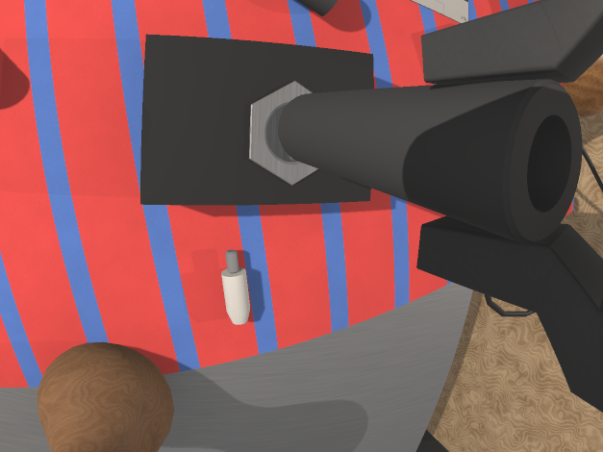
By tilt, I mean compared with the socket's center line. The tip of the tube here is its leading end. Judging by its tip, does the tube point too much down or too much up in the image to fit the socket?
up
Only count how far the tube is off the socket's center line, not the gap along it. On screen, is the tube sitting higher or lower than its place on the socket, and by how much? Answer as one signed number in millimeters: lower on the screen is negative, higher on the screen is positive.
+1.6 mm
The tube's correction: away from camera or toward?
Away from the camera.
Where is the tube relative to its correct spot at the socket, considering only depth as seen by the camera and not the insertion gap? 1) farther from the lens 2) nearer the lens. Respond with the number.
2
